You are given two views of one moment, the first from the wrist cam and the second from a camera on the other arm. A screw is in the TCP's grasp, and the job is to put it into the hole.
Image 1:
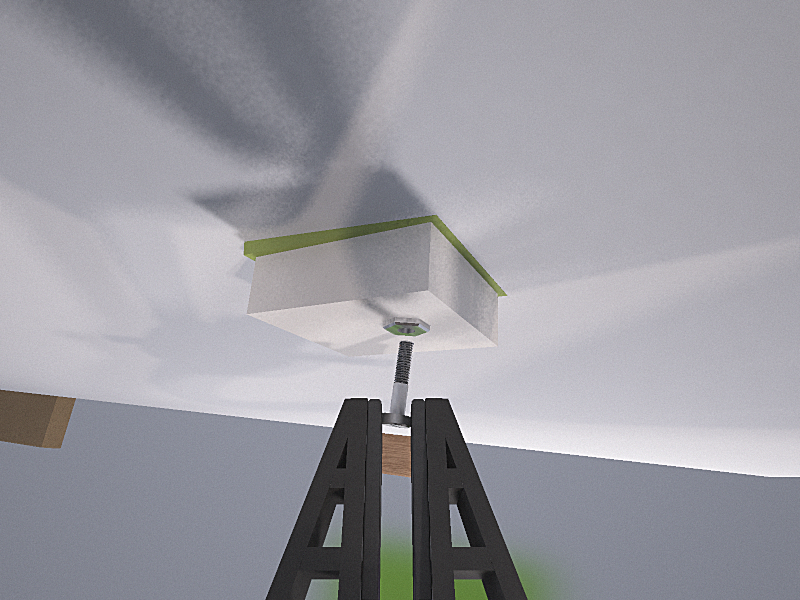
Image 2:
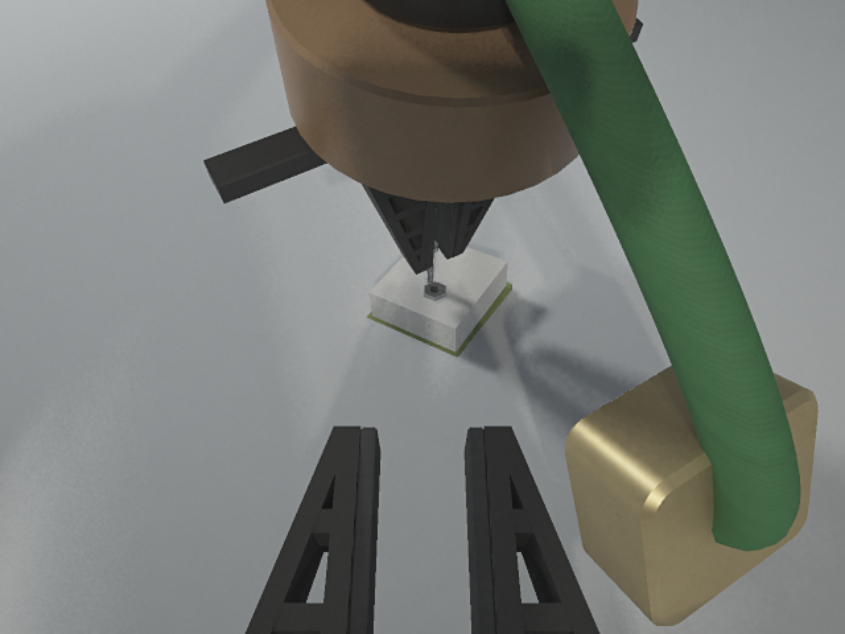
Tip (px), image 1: [406, 342]
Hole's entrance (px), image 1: [406, 330]
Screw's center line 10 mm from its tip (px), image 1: [399, 393]
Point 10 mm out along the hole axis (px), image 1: [403, 382]
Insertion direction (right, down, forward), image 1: [0.06, -0.94, 0.32]
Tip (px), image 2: [429, 281]
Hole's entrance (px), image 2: [434, 289]
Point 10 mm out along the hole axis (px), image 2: [433, 267]
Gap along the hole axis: 1 mm
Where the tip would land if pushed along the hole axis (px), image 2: [429, 284]
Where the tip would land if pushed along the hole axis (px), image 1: [407, 335]
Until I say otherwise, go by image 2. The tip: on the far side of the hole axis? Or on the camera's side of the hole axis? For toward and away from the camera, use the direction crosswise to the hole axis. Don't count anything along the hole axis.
Far side
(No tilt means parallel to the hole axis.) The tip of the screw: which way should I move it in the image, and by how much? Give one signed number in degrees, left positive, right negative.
-4°
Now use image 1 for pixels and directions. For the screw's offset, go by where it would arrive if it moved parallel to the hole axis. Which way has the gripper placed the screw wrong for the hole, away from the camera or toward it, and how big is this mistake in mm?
Away from the camera, 3 mm.
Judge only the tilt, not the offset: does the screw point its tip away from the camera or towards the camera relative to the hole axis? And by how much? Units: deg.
0 degrees
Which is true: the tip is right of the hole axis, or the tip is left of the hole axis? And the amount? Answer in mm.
0 mm
